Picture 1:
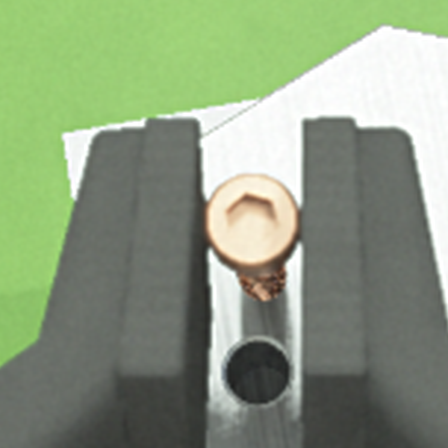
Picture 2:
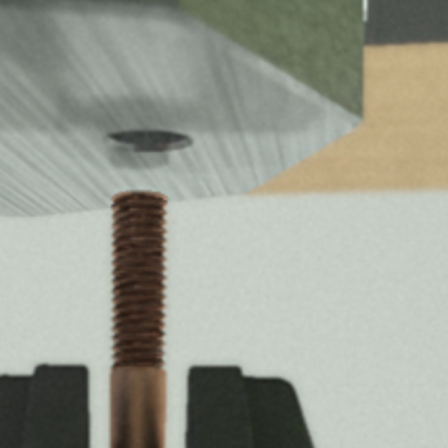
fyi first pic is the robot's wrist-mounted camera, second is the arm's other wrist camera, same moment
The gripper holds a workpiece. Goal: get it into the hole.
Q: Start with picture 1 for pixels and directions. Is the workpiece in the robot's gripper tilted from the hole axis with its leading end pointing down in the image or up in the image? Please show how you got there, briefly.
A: Leading end at (262, 275)
30 mm back along its center line: (253, 229)
If it were straight, that would be at (253, 211)
The difference has a component of 17.6 px down in the image
At about 10.02 px/mm, that's 17.6 / 10.02 = 1.8 mm
Its tail end leans asin(1.8 / 30) = 3° that way, so its leading end points up in the image
=> Up
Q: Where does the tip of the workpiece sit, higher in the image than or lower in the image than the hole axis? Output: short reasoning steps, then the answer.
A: Leading end at (262, 275), hole at (257, 371)
Gap along the axis ≈ 3.1 mm
Pushed straight in, it lands at (263, 281)
Its miss has a component of 90.8 px up in the image
Scale that way ≈ 8.47 px/mm
Offset = 90.8 / 8.47 = 10.7 mm
=> Higher
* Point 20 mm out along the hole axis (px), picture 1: (251, 343)
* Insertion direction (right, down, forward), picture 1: [0.03, 0.22, 0.97]
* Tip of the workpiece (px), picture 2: (139, 197)
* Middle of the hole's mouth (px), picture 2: (147, 141)
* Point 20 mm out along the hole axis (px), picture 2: (146, 356)
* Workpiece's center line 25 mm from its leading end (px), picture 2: (137, 441)
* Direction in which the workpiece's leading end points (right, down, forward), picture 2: [0.01, -1.00, 0.08]
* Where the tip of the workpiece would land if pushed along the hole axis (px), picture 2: (139, 166)
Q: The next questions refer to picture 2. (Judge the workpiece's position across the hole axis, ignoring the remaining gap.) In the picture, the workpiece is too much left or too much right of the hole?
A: Too much left
